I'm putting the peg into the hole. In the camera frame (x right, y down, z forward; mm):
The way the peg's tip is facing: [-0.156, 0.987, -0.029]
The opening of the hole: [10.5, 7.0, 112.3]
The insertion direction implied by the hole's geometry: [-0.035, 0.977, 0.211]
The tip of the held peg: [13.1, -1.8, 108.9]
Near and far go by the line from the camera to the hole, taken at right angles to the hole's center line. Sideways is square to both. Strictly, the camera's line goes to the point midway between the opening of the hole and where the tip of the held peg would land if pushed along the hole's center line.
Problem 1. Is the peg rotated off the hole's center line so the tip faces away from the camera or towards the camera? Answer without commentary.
Towards

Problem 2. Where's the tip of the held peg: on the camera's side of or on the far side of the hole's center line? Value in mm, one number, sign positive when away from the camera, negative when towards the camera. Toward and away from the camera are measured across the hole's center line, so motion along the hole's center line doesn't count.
-1.2

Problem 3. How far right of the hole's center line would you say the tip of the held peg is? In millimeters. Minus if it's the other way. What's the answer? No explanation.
2.4

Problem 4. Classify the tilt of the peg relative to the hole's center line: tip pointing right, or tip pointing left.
Left
